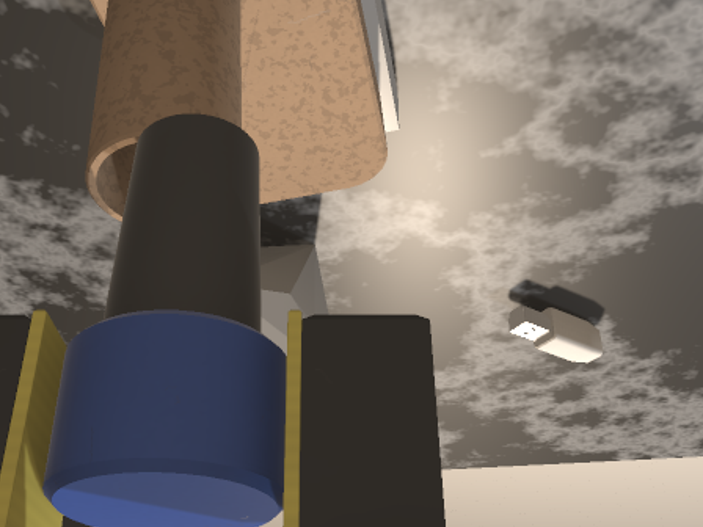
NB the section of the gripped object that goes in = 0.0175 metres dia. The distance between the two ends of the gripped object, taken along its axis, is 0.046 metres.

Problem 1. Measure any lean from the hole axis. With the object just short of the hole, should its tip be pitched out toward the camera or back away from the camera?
Back away from the camera
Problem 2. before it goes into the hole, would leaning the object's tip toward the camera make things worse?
yes
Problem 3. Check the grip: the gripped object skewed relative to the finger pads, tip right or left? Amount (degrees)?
0°
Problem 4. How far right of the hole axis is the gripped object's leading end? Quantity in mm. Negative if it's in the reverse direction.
4.3
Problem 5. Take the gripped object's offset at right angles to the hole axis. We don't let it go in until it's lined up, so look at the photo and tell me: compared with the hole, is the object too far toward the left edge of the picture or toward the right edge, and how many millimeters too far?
Toward the right edge, 4.3 mm
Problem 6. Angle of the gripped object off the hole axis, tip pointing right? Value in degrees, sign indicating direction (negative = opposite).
2
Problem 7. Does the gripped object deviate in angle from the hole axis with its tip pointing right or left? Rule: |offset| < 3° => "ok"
ok
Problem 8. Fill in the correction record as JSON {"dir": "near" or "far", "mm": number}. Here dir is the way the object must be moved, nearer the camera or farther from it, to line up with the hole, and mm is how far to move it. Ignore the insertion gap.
{"dir": "far", "mm": 9.1}
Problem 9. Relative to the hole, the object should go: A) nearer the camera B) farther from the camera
B
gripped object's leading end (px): [198, 155]
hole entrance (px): [164, 187]
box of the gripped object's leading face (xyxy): [136, 113, 259, 192]
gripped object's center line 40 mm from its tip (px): [172, 452]
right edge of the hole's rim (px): [231, 192]
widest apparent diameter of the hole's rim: 136 px
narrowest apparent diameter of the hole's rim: 87 px
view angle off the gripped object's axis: 50°
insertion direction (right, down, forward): [-0.06, -0.83, 0.55]
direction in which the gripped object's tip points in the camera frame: [0.00, -0.86, 0.51]
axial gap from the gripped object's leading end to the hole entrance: 2.1 mm
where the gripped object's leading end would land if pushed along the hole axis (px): [198, 144]
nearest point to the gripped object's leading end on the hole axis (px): [163, 198]
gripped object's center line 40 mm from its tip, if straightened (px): [189, 444]
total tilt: 4°
